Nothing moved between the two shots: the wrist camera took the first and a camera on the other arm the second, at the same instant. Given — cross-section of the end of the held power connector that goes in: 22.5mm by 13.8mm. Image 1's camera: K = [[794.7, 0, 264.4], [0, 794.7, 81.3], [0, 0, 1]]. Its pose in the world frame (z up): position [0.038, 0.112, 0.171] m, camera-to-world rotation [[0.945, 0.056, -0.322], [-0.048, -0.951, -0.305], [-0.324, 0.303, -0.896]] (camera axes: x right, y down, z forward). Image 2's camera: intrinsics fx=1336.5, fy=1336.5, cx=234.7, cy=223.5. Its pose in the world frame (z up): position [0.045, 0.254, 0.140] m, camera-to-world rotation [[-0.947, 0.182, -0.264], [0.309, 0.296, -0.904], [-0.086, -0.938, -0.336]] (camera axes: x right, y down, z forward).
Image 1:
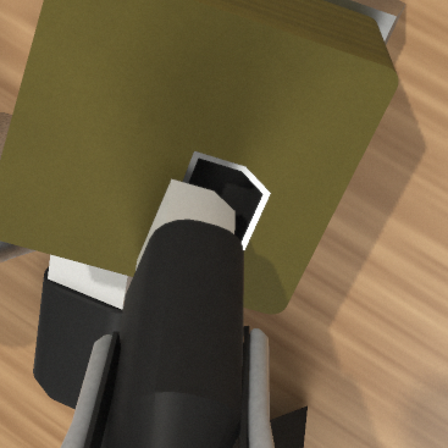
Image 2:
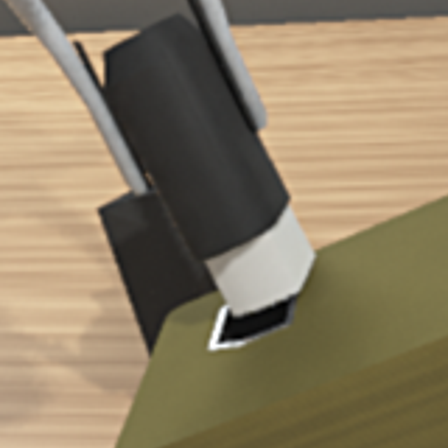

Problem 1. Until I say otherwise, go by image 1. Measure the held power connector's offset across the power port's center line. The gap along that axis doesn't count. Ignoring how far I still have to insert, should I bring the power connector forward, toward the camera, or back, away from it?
I should bring it forward.

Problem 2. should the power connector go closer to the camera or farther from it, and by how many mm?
closer to the camera, 3 mm

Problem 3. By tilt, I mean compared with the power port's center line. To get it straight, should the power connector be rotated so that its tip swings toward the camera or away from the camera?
Away from the camera

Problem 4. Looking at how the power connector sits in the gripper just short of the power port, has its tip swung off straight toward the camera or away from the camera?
Its tip has swung 7° toward the camera.
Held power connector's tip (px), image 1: [187, 229]
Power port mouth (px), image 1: [214, 215]
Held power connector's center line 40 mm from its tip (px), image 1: [169, 414]
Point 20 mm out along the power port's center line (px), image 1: [210, 285]
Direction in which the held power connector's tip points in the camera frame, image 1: [-0.01, -0.55, 0.83]
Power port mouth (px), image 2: [256, 311]
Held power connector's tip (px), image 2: [274, 288]
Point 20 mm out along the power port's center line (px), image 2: [206, 217]
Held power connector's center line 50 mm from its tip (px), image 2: [147, 43]
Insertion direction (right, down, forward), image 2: [0.44, 0.86, 0.26]
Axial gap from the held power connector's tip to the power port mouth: 1 mm
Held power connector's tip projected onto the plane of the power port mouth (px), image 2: [278, 295]
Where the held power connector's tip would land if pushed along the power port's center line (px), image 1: [188, 224]

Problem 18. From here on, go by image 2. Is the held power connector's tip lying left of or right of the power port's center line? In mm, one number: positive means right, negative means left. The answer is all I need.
5

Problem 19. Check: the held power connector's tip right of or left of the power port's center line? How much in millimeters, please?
Right, 5 mm
